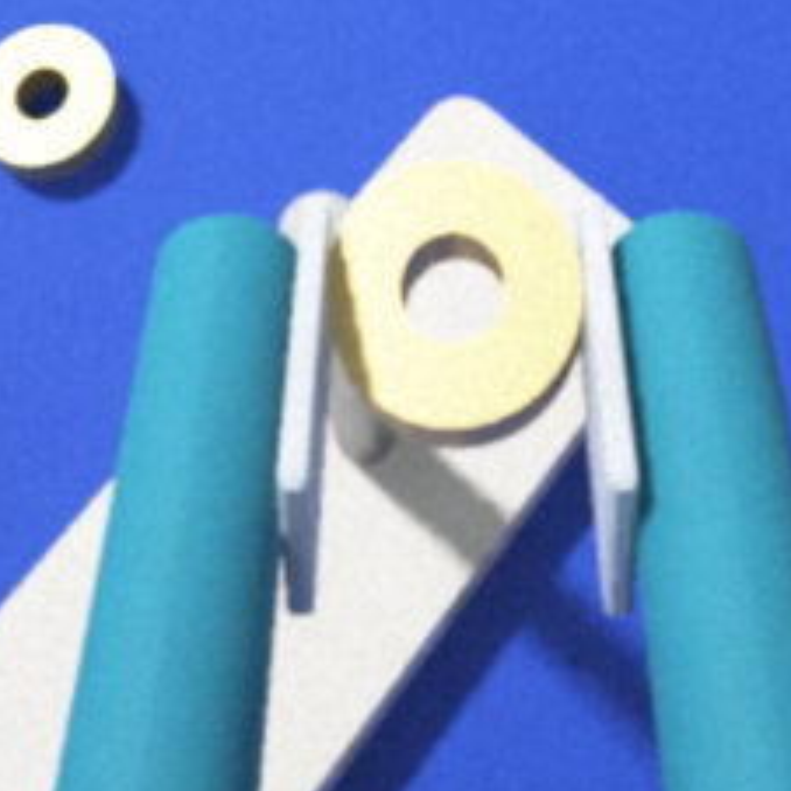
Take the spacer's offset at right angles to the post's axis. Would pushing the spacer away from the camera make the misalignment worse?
No
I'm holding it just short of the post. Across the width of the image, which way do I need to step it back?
To the left.
